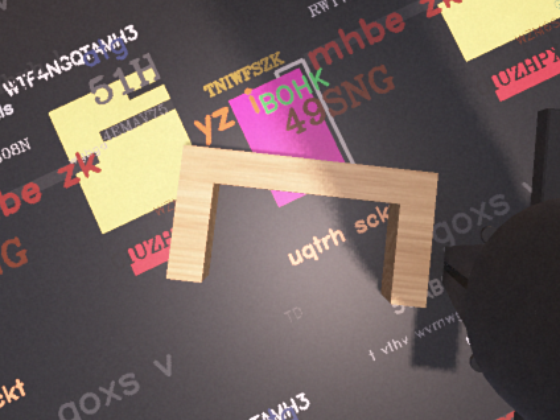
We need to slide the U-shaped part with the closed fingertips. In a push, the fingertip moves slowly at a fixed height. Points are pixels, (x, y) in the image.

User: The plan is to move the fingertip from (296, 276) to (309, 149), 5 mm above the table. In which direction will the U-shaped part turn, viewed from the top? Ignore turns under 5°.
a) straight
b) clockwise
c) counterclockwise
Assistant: a
